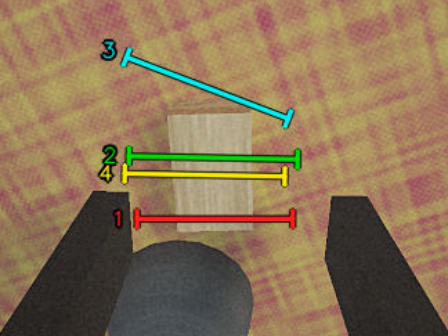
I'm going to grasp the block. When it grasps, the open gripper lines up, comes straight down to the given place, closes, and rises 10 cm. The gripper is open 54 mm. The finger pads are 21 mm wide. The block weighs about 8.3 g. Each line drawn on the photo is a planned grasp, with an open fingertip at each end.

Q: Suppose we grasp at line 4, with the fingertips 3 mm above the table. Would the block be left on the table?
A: No.
